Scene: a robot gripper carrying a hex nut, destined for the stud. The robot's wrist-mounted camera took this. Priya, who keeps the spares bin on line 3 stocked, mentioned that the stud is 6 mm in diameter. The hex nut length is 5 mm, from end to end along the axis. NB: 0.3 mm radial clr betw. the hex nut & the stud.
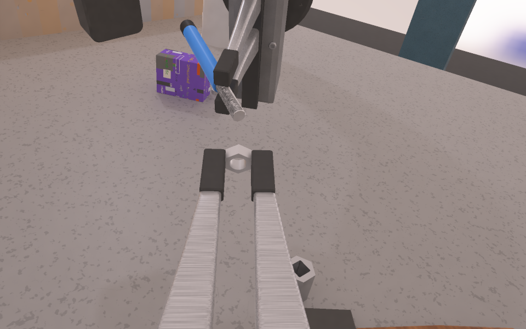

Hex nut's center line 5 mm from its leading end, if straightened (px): (243, 162)
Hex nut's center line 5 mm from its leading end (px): (238, 163)
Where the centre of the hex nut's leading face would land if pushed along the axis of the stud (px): (222, 122)
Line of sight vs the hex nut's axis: 46 degrees

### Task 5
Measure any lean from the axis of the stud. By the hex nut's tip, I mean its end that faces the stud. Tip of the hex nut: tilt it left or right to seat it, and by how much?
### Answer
Left by 20°
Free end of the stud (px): (239, 116)
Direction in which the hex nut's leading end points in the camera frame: [-0.03, -0.73, 0.68]

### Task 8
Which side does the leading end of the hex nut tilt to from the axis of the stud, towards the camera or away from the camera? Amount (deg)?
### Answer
7 degrees away
